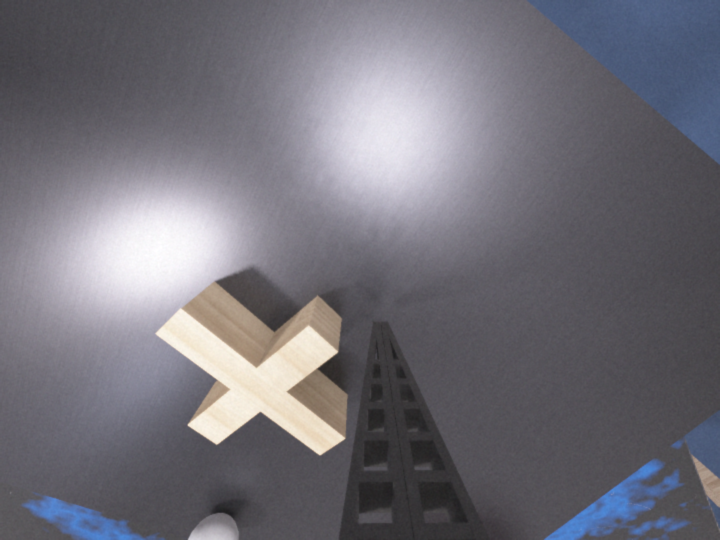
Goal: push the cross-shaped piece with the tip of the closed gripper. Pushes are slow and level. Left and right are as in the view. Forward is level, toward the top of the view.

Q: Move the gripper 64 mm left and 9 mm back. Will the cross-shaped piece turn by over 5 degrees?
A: Yes.

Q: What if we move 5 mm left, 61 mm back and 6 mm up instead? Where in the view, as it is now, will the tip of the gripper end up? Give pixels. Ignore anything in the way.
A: (368, 433)

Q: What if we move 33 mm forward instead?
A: (382, 256)

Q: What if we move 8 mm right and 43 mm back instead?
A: (394, 397)

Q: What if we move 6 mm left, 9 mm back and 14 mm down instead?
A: (365, 324)

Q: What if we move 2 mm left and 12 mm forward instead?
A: (376, 302)
